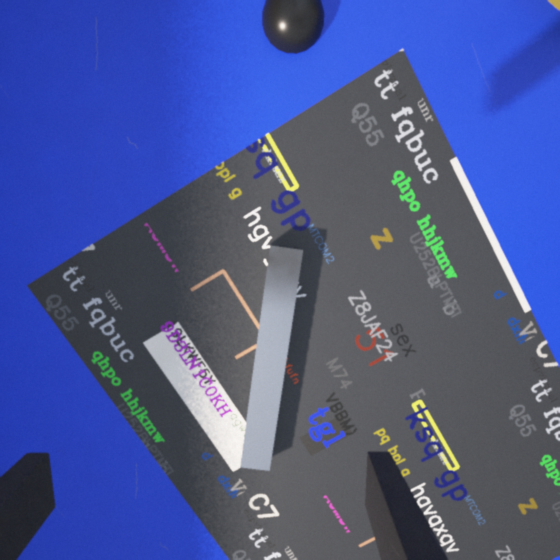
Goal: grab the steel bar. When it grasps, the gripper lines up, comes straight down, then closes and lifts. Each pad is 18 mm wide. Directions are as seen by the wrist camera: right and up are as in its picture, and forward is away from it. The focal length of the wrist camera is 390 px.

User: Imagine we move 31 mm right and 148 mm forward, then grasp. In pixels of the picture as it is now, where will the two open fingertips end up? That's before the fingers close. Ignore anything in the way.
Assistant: (229, 366) and (364, 365)

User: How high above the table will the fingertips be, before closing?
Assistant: 8 mm

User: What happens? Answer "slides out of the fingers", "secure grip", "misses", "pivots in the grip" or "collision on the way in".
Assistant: secure grip
